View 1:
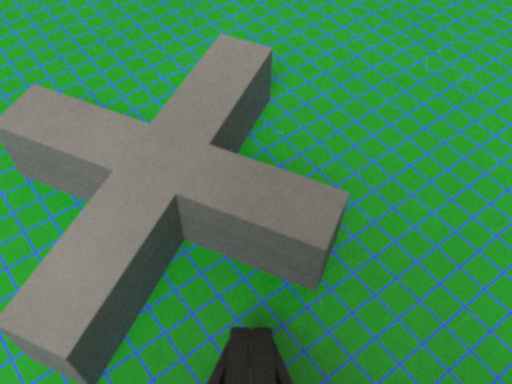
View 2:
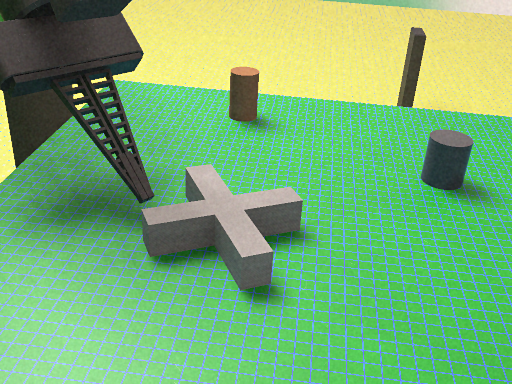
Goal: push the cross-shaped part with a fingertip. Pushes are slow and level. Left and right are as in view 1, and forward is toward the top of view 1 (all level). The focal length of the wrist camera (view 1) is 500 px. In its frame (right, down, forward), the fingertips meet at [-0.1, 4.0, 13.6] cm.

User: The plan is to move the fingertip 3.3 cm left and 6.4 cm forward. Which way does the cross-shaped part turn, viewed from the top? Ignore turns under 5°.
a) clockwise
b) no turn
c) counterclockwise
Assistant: b
